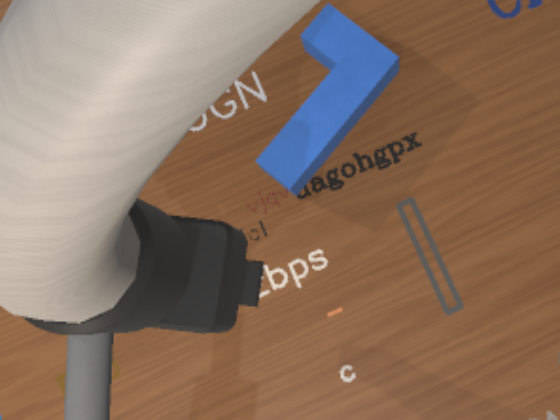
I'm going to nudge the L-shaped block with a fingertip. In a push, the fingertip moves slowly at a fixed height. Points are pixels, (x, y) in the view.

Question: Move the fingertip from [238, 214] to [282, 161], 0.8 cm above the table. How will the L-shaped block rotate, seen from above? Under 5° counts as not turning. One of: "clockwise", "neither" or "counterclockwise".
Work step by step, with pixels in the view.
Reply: In the view, it goes mostly up.
The center of mass is at [330, 98].
The push's line passes through the center of mass.
Pushing up, through the center of mass, slides it with almost no turn.
Answer: neither
